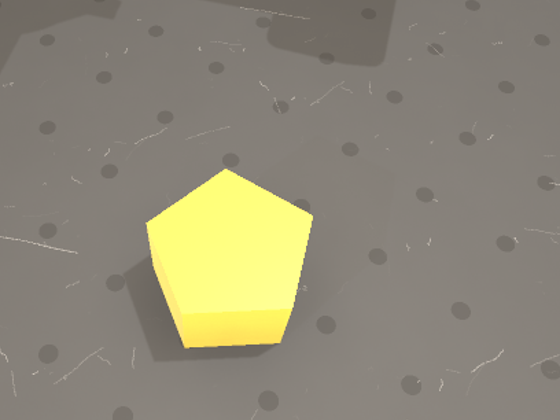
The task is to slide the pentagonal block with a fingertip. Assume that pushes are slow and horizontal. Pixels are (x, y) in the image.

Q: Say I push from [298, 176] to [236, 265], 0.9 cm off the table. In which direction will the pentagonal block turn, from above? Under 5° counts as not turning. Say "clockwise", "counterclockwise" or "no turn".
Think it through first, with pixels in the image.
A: In the image, it goes mostly down.
The center of mass is at [229, 265]. Projected to the push's height, it's at [228, 277].
The push's line passes through the center of mass.
Pushing down, through the center of mass, slides it with almost no turn.
Answer: no turn
